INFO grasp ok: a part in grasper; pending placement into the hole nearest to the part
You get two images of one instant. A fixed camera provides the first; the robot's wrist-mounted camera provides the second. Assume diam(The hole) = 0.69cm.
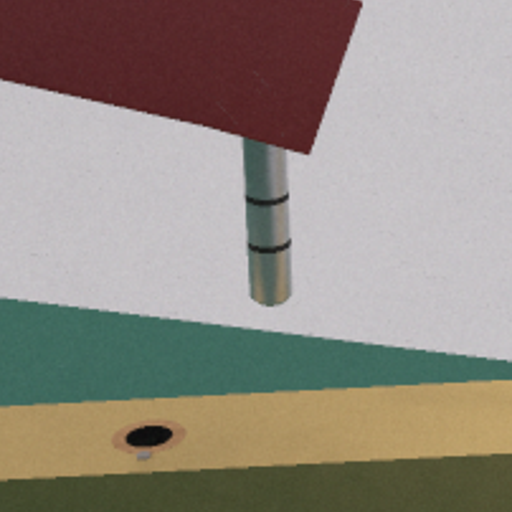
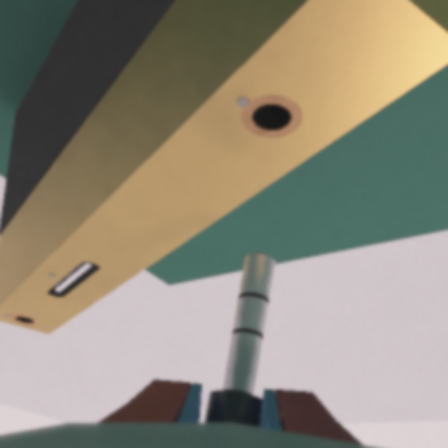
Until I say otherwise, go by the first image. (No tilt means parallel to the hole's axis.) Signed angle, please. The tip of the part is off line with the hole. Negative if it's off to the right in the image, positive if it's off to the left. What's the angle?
2.0°
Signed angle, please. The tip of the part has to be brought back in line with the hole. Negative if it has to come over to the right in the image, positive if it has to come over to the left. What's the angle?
-2.0°
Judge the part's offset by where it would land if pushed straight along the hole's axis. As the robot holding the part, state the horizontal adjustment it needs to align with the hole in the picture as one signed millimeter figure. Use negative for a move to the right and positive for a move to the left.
+19.4 mm
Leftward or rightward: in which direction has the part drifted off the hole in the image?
Rightward
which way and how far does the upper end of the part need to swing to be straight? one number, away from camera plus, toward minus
+3.9°
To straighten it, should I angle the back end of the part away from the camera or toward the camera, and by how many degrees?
Away from the camera, 3.9 degrees
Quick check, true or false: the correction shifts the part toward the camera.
True
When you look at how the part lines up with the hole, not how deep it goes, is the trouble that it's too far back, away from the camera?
Yes
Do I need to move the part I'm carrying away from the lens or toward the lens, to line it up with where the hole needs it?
I need to move it toward the lens.
